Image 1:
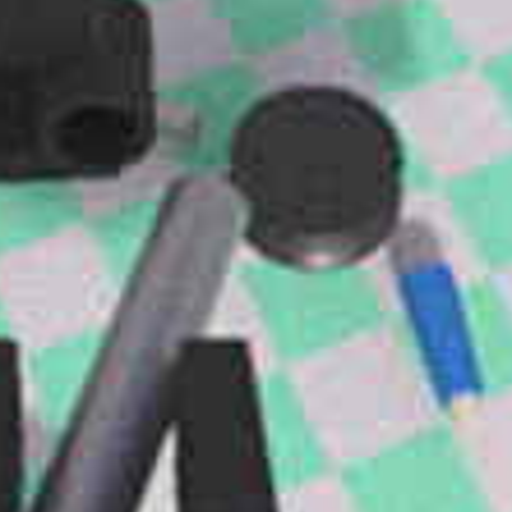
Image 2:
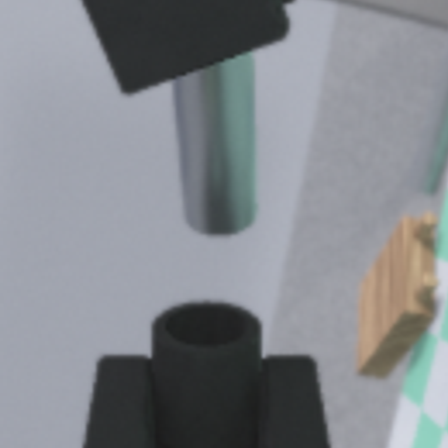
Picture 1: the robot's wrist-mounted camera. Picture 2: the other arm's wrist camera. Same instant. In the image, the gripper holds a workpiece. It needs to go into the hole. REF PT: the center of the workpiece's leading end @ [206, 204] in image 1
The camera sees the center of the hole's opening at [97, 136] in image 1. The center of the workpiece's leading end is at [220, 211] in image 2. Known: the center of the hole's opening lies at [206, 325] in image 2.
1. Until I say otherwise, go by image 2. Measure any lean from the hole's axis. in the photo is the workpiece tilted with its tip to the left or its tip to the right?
right
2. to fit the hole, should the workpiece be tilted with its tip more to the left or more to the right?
left
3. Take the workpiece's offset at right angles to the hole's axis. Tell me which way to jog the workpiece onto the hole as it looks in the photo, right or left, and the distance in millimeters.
Left, 2.1 millimeters
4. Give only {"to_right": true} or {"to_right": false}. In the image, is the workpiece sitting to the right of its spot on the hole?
{"to_right": true}
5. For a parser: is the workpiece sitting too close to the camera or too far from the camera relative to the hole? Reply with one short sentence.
It is too far from the camera.
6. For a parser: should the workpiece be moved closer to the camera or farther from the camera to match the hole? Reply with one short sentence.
It should be moved closer to the camera.
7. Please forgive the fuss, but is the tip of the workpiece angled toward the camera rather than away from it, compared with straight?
No
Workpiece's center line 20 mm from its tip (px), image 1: [163, 314]
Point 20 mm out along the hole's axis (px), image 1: [97, 242]
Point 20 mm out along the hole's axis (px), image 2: [206, 205]
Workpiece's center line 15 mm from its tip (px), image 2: [216, 137]
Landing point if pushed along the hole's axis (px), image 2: [219, 282]
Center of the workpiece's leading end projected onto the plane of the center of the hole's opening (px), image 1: [201, 137]
